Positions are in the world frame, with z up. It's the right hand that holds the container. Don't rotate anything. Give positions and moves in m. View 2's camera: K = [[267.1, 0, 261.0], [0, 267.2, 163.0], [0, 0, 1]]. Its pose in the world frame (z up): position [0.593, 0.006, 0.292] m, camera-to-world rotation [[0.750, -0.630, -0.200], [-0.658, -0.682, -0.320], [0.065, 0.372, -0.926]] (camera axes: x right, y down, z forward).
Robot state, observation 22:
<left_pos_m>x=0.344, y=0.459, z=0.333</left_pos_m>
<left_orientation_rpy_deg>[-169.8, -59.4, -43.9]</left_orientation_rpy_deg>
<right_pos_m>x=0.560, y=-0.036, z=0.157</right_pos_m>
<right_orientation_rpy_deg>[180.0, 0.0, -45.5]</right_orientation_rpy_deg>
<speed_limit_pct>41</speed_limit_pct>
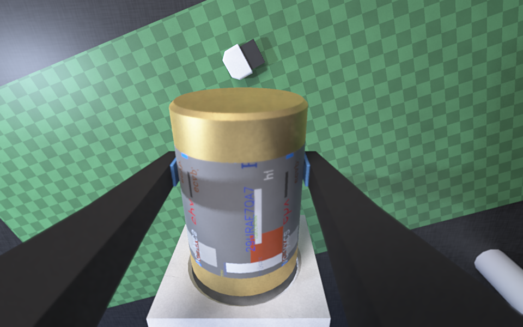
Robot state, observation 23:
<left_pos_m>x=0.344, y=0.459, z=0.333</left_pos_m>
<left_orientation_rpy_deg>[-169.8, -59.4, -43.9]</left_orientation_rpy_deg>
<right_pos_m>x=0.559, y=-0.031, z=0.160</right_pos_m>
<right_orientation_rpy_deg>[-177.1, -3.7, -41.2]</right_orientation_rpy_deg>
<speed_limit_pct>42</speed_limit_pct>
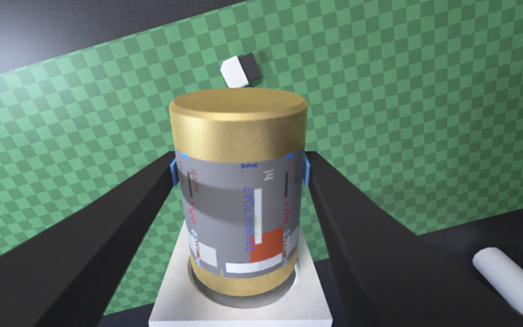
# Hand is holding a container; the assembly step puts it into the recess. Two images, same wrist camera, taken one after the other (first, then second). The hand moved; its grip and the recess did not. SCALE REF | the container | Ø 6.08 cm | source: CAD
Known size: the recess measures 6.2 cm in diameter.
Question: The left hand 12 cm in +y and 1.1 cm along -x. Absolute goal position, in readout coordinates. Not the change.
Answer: x=0.333, y=0.579, z=0.333
